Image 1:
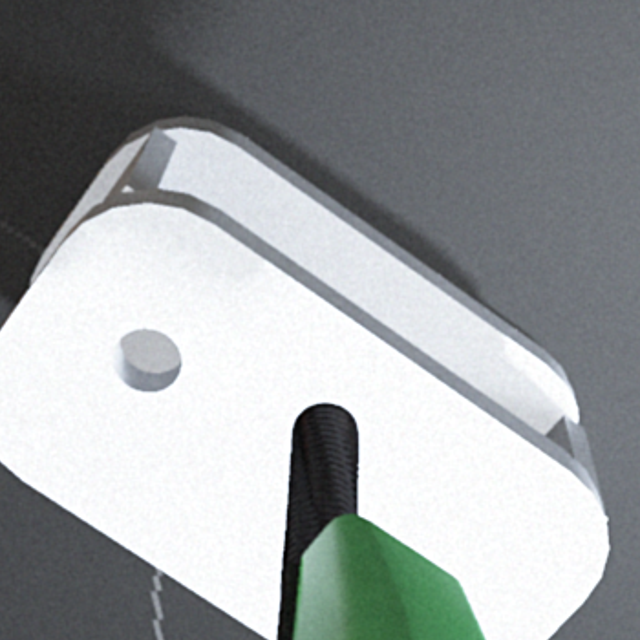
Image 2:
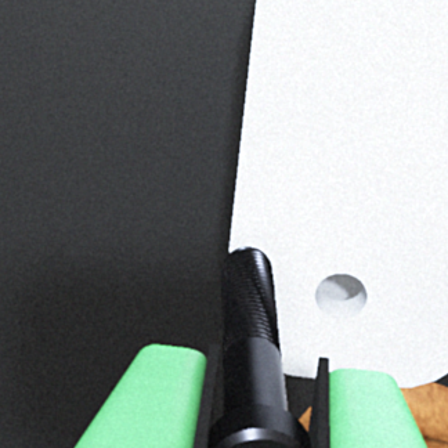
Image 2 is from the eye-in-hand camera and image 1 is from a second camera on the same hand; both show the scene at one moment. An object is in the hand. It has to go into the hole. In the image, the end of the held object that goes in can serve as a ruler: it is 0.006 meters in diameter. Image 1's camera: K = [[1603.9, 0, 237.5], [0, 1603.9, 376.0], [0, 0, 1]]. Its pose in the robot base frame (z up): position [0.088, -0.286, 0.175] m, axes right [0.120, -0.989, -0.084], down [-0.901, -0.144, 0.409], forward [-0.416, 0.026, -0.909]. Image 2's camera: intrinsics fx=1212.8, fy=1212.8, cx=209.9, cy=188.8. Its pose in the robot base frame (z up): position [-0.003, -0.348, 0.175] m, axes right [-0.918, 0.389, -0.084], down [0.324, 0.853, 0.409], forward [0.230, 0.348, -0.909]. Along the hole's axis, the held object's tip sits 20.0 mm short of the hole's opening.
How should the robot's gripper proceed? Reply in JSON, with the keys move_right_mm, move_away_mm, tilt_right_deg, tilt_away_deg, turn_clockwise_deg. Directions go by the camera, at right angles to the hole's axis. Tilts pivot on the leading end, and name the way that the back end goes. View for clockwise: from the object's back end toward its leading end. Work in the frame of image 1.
{"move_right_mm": -17.3, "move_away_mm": 6.4, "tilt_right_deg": -2, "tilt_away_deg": -5, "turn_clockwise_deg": 0}
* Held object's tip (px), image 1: (325, 429)
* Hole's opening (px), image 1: (147, 360)
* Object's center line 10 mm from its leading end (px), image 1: (322, 495)
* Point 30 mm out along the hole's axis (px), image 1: (97, 508)
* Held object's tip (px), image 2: (247, 268)
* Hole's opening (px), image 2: (341, 296)
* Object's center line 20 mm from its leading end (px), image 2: (251, 351)
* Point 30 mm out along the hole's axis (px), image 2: (344, 427)
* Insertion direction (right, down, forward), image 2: [0.08, -0.41, 0.91]
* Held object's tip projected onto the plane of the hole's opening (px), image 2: (255, 196)
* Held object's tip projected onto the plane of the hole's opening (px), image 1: (332, 338)
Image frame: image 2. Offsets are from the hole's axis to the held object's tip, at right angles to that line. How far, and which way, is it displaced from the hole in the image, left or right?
11.7 mm left
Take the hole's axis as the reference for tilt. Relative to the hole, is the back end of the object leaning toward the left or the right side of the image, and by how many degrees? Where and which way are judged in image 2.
Toward the right side, 5 degrees
